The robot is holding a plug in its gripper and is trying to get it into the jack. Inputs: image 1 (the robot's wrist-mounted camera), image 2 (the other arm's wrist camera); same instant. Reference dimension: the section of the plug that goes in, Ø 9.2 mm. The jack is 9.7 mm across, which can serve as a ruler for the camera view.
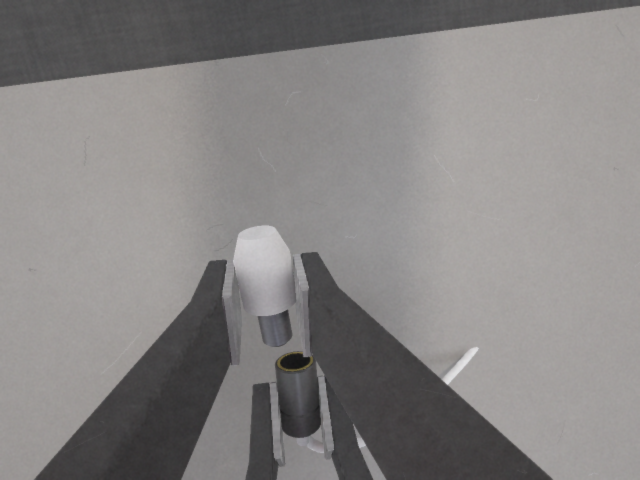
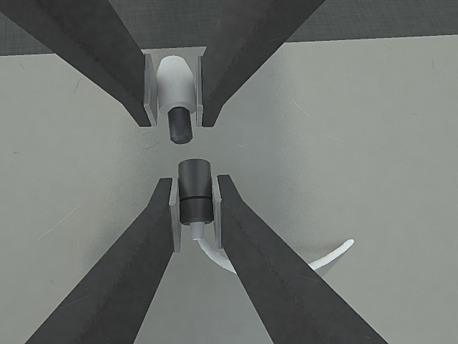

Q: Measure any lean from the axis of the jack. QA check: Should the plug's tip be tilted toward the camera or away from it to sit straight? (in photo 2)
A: The tip should be tilted 8° toward the camera.
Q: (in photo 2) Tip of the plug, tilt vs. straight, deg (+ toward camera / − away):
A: -8°
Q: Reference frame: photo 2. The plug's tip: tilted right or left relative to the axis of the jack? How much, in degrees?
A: 4° right
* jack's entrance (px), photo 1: [295, 361]
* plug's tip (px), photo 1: [278, 340]
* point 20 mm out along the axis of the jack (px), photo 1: [289, 302]
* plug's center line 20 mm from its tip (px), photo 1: [266, 282]
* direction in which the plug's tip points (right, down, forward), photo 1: [0.12, 0.92, 0.38]
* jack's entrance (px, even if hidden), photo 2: [194, 164]
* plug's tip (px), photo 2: [182, 141]
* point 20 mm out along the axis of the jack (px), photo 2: [192, 120]
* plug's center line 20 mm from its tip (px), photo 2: [176, 96]
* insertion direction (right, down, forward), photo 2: [0.09, 0.95, -0.31]
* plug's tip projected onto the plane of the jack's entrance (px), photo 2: [182, 162]
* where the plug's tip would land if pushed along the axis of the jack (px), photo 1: [281, 367]
